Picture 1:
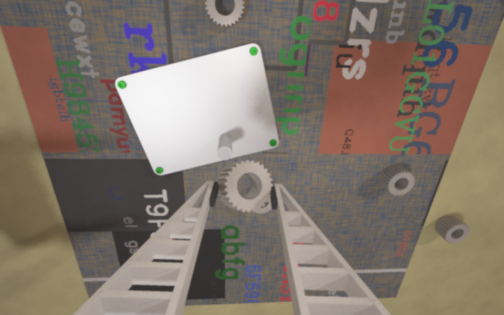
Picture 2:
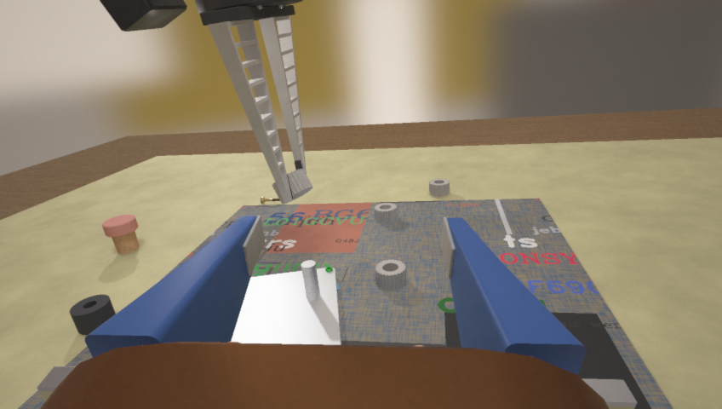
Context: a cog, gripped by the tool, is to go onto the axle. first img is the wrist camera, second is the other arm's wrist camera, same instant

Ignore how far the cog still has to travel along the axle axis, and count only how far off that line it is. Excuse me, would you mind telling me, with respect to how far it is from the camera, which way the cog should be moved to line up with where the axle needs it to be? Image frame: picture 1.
Farther from the camera
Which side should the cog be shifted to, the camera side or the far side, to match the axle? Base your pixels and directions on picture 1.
The far side, 3.3 mm.
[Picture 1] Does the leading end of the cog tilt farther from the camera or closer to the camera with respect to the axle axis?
farther
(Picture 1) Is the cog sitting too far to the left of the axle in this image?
No
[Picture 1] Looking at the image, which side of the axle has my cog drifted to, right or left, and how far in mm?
Right, 9.4 mm
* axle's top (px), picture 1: (224, 153)
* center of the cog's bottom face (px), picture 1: (239, 185)
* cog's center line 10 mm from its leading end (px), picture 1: (246, 185)
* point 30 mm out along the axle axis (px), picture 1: (223, 172)
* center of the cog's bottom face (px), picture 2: (297, 195)
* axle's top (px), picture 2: (308, 263)
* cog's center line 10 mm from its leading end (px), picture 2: (291, 183)
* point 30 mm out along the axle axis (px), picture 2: (302, 227)
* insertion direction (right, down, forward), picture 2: [0.09, 0.92, 0.37]
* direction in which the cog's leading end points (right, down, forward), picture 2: [0.49, 0.87, -0.06]
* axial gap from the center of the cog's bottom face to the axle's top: 51.2 mm
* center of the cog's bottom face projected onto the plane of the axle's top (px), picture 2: (307, 257)
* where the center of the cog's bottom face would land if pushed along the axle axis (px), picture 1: (237, 149)
